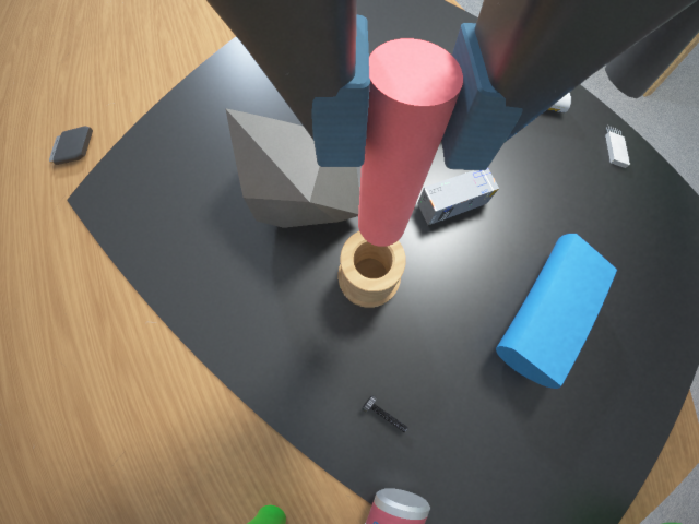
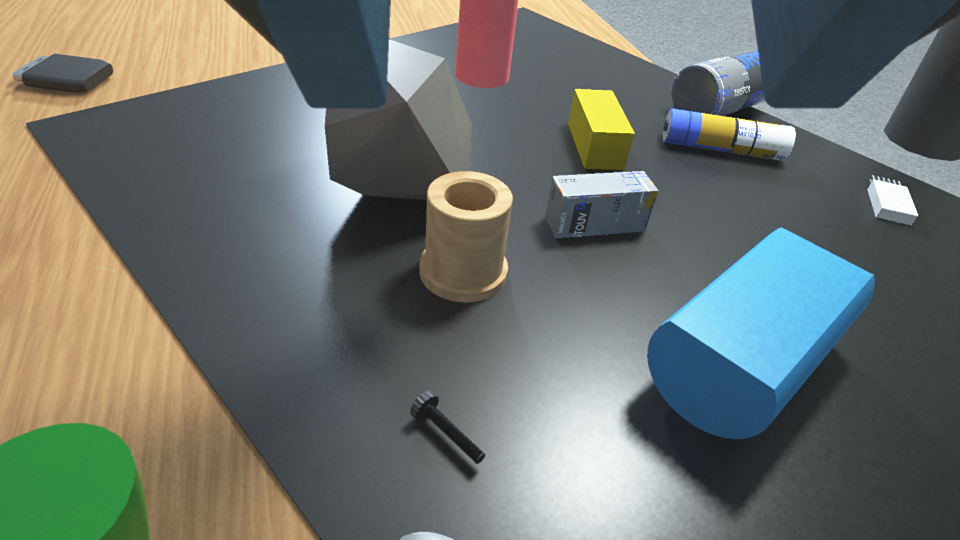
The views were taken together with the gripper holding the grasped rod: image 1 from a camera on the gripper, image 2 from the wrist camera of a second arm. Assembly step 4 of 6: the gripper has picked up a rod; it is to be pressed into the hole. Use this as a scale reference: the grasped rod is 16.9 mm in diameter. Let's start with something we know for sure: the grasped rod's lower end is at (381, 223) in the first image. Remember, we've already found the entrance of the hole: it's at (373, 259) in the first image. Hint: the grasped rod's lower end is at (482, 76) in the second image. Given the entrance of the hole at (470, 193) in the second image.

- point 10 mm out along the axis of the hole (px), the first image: (374, 252)
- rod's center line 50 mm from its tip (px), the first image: (399, 146)
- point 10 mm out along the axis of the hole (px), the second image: (472, 170)
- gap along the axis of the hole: 44.1 mm
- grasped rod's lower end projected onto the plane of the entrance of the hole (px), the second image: (471, 193)
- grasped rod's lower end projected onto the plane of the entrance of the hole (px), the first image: (374, 257)
